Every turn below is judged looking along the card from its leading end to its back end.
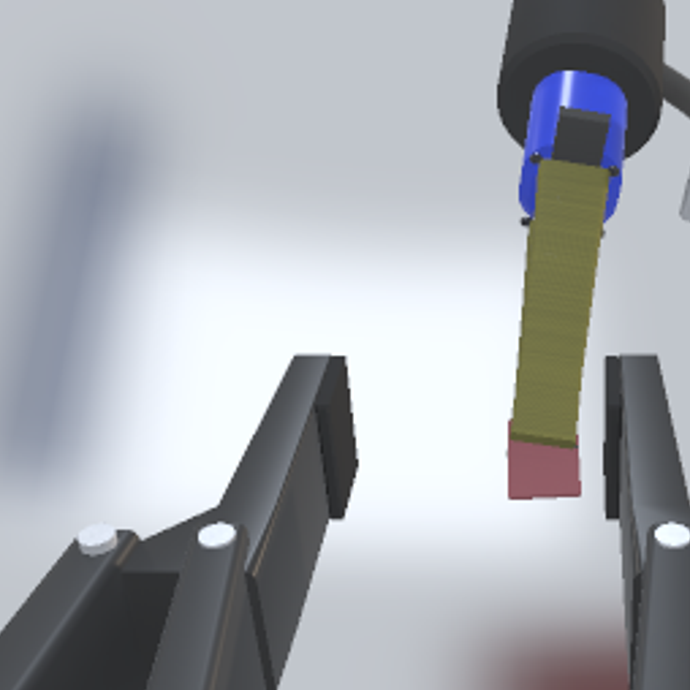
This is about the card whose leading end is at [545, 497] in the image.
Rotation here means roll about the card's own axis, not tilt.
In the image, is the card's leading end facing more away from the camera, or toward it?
Toward
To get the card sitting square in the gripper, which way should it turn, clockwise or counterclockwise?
Clockwise
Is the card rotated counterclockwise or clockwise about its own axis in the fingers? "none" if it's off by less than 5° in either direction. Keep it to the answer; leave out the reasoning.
Counterclockwise
